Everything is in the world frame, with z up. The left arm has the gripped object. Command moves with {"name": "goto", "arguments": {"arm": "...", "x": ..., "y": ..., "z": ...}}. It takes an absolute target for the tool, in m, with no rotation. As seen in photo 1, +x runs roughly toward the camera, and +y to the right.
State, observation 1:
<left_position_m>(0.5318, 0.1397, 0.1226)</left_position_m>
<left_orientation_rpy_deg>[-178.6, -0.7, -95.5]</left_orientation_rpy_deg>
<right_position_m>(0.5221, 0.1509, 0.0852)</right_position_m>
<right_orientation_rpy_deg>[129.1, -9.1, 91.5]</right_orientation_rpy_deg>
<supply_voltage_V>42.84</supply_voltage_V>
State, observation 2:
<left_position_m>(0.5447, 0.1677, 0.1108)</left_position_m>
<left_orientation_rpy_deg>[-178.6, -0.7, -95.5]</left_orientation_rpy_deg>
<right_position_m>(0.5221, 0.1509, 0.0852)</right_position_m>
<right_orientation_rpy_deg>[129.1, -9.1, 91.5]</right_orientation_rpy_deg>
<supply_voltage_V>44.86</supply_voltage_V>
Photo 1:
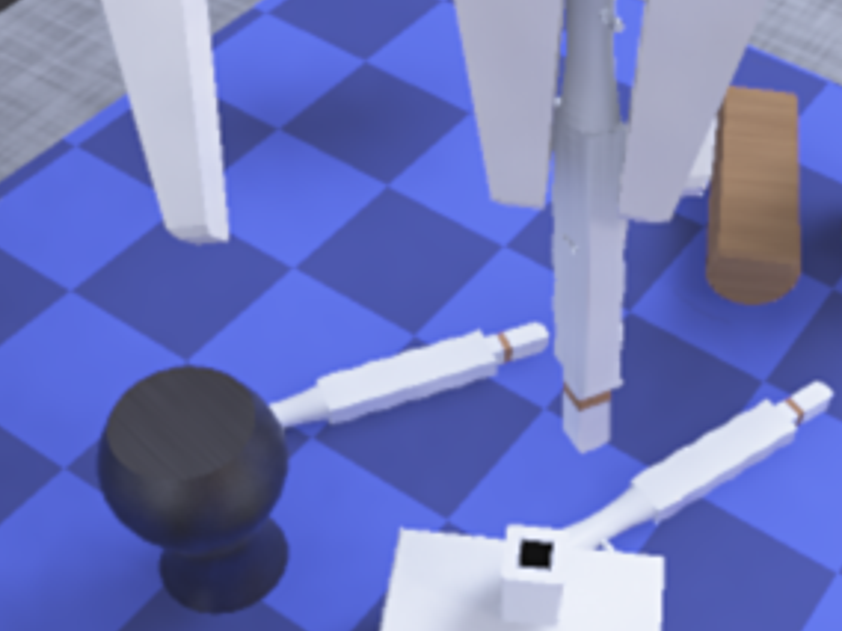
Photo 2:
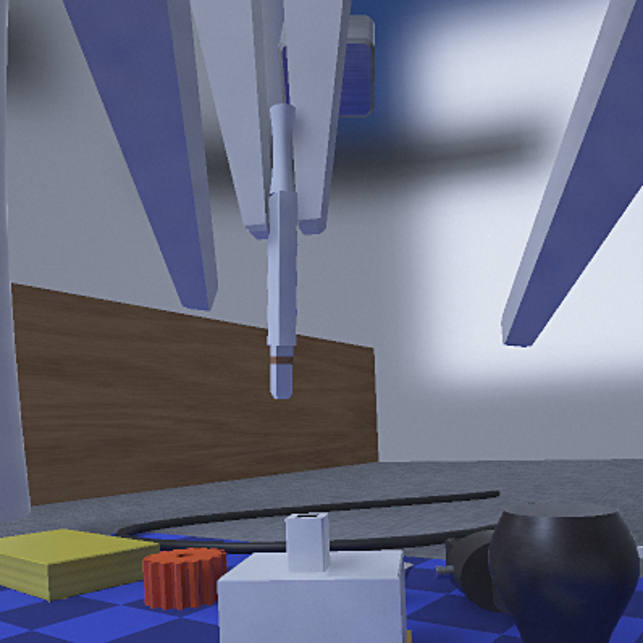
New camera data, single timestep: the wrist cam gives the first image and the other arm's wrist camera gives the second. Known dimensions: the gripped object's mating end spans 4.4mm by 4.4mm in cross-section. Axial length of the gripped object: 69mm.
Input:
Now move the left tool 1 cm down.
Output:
{"name": "goto", "arguments": {"arm": "left", "x": 0.5447, "y": 0.1677, "z": 0.1008}}
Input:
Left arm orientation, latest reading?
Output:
[-178.6, -0.7, -95.5]
